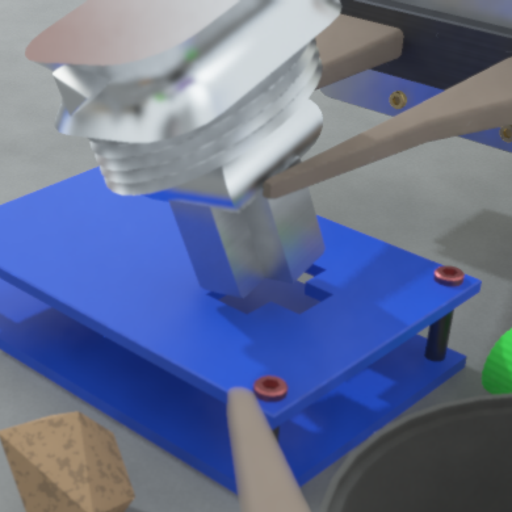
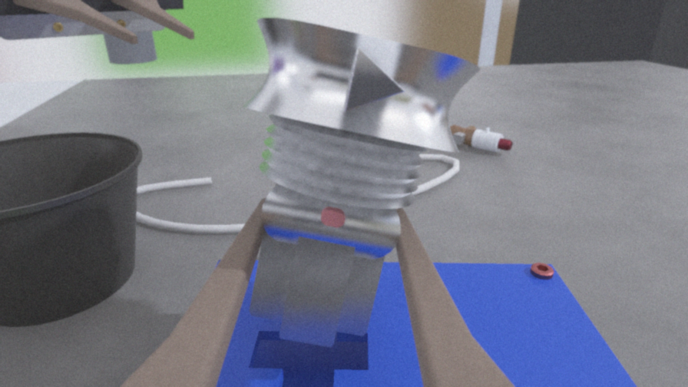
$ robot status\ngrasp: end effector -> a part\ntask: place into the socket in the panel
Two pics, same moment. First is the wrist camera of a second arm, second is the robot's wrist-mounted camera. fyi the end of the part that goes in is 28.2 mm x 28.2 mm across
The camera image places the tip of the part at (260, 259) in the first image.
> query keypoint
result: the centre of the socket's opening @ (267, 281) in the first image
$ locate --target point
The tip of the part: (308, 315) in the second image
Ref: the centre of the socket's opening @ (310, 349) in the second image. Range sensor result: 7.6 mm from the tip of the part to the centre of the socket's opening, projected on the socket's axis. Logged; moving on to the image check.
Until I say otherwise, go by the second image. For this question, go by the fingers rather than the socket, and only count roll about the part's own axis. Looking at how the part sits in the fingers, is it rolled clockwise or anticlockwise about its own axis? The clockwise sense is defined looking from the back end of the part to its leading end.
anticlockwise
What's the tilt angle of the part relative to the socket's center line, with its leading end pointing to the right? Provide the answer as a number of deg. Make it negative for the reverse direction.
-13
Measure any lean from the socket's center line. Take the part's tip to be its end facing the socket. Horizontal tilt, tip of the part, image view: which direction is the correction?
Right
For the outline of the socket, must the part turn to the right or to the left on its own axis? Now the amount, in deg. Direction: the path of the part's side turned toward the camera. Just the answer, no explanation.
left, 1°
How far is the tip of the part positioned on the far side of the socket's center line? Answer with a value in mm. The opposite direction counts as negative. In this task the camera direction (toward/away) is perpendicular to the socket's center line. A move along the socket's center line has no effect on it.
+3.9
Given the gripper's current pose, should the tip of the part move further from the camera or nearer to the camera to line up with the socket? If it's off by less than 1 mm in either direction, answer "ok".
nearer
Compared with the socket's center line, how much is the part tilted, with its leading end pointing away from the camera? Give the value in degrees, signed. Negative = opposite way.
-14
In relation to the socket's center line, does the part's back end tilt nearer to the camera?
no
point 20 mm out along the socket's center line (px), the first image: (273, 202)
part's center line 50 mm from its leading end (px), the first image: (193, 52)
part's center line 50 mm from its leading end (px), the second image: (350, 115)
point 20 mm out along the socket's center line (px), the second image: (308, 284)
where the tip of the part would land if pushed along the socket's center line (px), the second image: (309, 338)
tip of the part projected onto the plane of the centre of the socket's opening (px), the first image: (258, 288)
